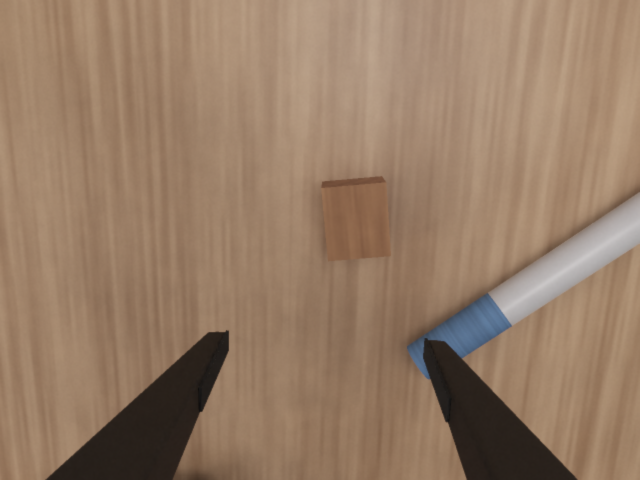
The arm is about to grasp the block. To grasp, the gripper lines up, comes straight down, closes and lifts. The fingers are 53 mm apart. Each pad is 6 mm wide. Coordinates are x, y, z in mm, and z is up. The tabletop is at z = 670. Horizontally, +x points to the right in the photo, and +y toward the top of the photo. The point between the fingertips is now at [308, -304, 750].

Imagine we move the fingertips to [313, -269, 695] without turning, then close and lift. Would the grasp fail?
Yes

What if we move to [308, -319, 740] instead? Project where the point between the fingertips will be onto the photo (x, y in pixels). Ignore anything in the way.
[326, 377]

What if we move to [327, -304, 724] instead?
[386, 309]
